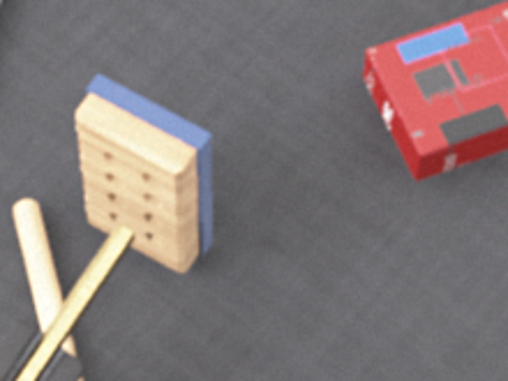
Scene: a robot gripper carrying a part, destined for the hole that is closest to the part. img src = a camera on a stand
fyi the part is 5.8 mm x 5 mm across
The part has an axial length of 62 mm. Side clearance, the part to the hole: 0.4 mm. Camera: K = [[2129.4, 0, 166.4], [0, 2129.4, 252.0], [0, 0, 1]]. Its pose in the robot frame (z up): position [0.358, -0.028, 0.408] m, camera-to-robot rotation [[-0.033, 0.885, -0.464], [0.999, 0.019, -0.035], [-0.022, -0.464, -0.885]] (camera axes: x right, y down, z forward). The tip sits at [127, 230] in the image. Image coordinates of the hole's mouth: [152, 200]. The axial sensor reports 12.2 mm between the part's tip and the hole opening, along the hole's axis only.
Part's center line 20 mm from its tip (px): [86, 290]
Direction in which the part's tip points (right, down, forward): [0.52, -0.77, 0.36]
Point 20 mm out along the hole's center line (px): [110, 258]
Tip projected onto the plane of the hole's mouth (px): [152, 195]
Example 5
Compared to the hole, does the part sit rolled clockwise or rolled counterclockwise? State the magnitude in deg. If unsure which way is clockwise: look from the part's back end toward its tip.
Can't tell exactly from this view: probably between 43° clockwise and 6° counterclockwise. I'd look again from closer, or from another side.
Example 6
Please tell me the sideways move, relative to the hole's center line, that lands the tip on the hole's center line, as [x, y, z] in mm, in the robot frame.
[-0.1, -0.1, -2.9]
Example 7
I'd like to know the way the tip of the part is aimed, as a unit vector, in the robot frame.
[-0.87, 0.49, 0.02]
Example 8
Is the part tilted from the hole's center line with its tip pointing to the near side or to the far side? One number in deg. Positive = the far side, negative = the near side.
-1
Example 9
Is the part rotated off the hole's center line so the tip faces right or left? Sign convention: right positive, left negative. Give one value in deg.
-2
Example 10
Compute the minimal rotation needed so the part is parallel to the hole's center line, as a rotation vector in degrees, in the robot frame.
[-1, -1, -1]
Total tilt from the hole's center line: 2°
